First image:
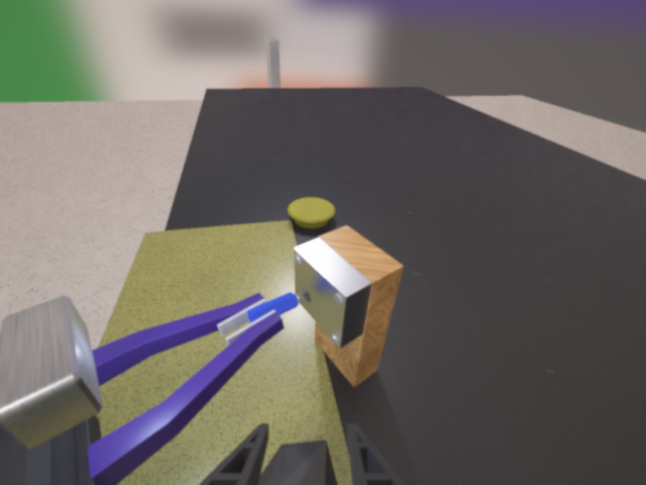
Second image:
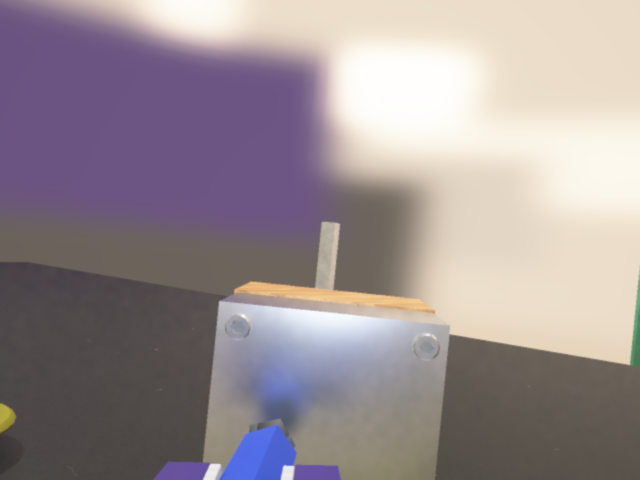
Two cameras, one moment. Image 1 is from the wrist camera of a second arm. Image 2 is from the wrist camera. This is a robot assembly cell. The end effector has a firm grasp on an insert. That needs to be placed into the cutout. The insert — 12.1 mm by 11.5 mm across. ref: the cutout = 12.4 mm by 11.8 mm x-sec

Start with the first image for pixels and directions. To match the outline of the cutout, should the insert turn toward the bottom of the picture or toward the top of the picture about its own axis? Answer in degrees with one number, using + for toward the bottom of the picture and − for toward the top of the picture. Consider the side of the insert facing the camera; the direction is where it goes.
5
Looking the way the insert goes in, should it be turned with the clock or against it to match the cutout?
With it
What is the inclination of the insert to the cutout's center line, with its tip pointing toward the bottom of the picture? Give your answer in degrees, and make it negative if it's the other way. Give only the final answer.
2
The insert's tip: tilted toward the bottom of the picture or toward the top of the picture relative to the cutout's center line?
down
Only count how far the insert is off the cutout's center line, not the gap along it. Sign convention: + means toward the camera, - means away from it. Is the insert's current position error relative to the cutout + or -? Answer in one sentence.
The error is +.
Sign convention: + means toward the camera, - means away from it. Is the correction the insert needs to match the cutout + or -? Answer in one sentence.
The correction is -.
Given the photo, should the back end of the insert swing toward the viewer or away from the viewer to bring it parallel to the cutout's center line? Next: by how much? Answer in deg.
0°
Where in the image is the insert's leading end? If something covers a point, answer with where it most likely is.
[294, 299]
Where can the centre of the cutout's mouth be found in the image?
[306, 295]
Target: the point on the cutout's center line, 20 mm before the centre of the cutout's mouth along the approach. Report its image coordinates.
[282, 306]
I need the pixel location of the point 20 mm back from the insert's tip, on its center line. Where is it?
[268, 311]
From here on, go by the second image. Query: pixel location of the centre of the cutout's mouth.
[269, 442]
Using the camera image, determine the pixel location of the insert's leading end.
[268, 451]
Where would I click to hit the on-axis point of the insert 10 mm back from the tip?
[260, 471]
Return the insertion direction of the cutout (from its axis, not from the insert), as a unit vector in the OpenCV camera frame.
[0.03, 0.01, 1.00]
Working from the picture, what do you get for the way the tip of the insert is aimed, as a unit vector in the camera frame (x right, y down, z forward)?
[0.06, 0.03, 1.00]
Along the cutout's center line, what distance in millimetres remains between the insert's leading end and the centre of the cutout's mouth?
11.0 mm
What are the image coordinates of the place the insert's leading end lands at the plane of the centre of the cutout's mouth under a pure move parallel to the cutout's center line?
[274, 432]
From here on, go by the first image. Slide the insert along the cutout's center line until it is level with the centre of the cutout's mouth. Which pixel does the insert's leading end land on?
[307, 293]
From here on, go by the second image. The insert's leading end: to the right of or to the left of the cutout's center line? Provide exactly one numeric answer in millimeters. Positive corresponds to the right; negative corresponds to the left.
0.4
